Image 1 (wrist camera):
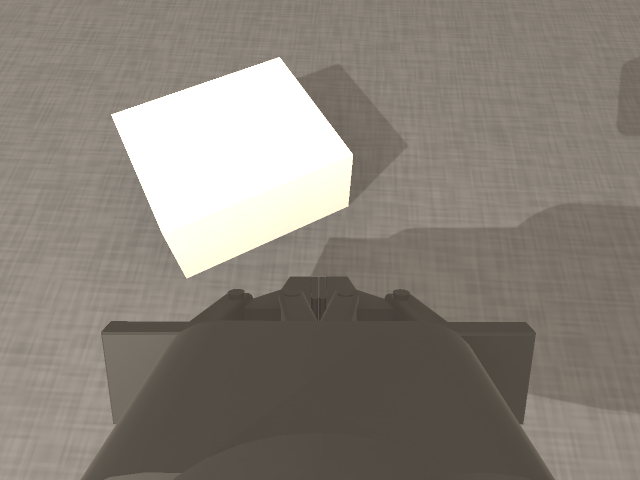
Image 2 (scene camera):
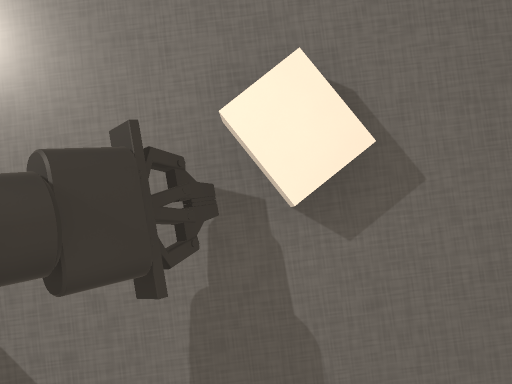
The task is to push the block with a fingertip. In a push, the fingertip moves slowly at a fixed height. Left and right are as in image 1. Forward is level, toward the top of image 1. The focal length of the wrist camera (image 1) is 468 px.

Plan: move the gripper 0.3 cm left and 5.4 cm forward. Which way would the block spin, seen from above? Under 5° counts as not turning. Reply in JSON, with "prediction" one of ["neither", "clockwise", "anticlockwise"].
{"prediction": "anticlockwise"}

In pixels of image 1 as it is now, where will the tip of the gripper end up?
(311, 160)

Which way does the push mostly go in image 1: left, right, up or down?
up
